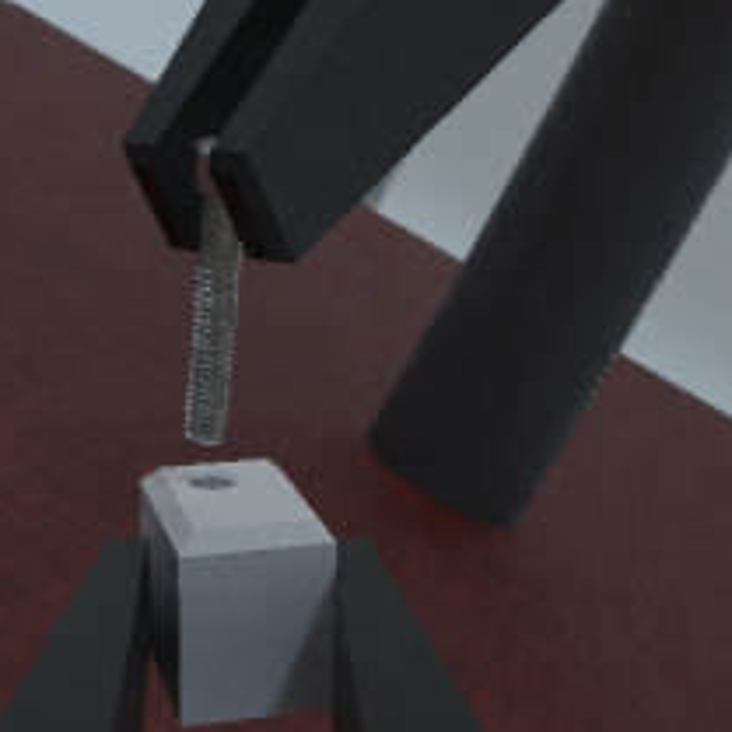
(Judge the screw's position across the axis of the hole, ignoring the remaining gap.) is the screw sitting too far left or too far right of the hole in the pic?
too far left
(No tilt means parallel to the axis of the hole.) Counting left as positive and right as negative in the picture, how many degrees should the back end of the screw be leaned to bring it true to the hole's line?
5°
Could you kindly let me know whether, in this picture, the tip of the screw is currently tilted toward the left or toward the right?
The tip is tilted toward the left.
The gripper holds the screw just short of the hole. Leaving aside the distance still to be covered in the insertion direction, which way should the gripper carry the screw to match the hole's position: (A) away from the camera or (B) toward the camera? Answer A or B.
A
